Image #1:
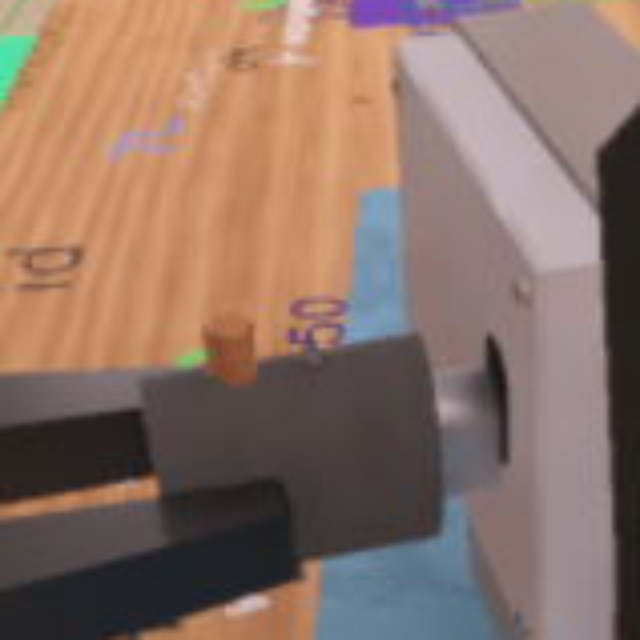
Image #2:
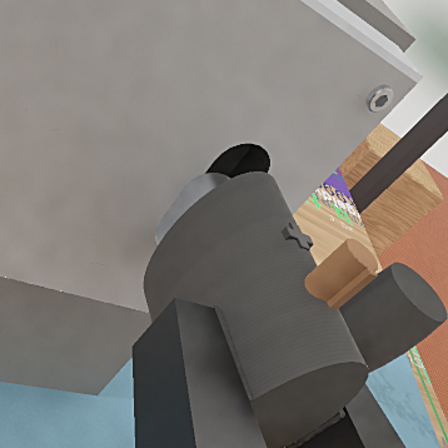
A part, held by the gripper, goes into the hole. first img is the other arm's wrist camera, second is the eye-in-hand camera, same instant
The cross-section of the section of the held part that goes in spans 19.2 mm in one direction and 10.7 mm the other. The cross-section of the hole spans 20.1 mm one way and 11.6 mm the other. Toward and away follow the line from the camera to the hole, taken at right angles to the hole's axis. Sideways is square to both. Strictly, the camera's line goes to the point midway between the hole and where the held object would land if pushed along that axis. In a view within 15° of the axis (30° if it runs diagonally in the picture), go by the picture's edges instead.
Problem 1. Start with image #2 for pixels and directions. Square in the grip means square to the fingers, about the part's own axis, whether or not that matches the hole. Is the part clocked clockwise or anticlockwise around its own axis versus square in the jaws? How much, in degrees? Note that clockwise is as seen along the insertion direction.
0°
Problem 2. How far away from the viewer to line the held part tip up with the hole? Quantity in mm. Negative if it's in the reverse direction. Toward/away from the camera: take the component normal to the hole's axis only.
-2
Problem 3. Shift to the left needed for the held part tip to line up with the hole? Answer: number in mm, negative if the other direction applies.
-7
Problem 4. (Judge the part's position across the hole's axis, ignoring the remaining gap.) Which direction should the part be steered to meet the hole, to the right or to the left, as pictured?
It should be steered to the right.
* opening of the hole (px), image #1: (496, 400)
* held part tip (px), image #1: (491, 426)
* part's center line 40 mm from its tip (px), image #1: (207, 477)
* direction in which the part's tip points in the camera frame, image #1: [0.95, -0.15, 0.26]
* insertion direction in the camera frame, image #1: [0.95, -0.15, 0.26]
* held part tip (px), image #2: (193, 212)
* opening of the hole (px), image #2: (223, 190)
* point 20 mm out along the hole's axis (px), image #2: (256, 268)
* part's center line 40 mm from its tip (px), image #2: (256, 387)
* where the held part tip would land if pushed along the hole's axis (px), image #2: (193, 211)
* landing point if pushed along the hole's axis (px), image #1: (492, 426)
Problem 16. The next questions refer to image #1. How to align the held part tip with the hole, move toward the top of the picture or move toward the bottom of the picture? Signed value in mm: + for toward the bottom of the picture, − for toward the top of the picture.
-3
